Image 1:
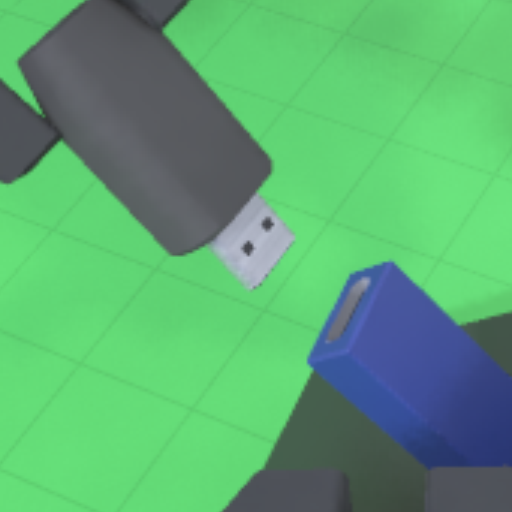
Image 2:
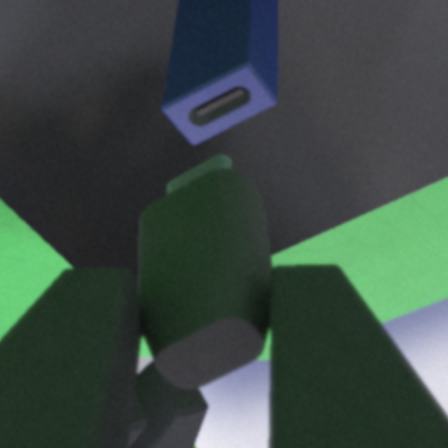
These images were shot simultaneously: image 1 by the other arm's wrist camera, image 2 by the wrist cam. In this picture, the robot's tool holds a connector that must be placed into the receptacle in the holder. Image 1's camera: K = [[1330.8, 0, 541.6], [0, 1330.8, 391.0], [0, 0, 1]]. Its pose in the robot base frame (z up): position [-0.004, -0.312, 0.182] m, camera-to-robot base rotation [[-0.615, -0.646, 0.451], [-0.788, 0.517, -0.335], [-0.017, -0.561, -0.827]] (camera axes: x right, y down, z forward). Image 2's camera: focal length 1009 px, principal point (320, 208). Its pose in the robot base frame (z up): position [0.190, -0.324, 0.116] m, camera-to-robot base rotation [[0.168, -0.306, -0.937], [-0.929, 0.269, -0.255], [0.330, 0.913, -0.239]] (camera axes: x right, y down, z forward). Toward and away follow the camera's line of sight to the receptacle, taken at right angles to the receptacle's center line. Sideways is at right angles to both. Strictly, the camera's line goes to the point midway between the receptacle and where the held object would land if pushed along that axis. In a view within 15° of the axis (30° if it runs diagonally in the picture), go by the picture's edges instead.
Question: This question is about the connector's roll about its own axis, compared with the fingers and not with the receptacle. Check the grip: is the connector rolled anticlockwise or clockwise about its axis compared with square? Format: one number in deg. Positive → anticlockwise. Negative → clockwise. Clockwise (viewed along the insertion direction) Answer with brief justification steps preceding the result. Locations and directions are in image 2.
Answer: Across its tip, its midline runs from (169, 190) to (229, 157)
Square in the fingers, that would run from (163, 176) to (234, 171)
So it's rolled about 29° anticlockwise
So: +29
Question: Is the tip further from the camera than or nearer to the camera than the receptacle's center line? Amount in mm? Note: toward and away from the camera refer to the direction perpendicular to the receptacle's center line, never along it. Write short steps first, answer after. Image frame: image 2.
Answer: Image 2: tip at (199, 174), receptacle at (219, 106)
Image 1: tip at (272, 263), receptacle at (347, 309)
Let g be the gap along the axis, d the offset away from image 2's camera, and s the offset to the right in image 2
s ≈ -1.6 mm
In image 2 it looks 7.9 mm out along the axis: 0.58 g + 0.81 d + 0.01 s = 7.9
In image 1 it looks 8.4 mm out along the axis: 0.91 g - 0.41 d - 0.02 s = 8.4
Solving: g = 10.3 mm, d = 2.4 mm
So: further, 2.4 mm
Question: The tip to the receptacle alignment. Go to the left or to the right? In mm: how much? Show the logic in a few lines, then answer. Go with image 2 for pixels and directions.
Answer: Tip at (199, 174), receptacle at (219, 106)
Gap along the axis ≈ 10.3 mm
Pushed straight in, it lands at (204, 120)
Its miss has a component of 13.4 px to the left
Scale that way ≈ 8.27 px/mm
Offset = 13.4 / 8.27 = 1.6 mm
So: right, 1.6 mm
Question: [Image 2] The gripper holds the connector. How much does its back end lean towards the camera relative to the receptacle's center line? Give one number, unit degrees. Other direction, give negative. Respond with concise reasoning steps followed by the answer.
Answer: Tip at (199, 174)
20 mm back along its center line: (206, 289)
If it were straight, that would be at (186, 301)
The difference has a component of 12.1 px nearer to the camera
At about 6.96 px/mm, that's 12.1 / 6.96 = 1.7 mm
Its back end leans asin(1.7 / 20) = 5° that way, so its tip points further from the camera
So: +5
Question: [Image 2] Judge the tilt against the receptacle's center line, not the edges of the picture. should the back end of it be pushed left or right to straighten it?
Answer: left
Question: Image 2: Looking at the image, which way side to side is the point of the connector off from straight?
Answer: Left
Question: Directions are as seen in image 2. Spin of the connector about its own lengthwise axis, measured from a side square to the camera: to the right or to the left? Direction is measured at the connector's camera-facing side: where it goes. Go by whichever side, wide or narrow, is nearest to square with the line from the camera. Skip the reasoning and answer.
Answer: left
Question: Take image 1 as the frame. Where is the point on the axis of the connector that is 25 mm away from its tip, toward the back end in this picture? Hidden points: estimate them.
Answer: (91, 61)
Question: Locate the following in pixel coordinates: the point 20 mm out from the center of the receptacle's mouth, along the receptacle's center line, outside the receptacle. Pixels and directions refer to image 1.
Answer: (208, 179)
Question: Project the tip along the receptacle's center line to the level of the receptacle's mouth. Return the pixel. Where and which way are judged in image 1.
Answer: (342, 328)
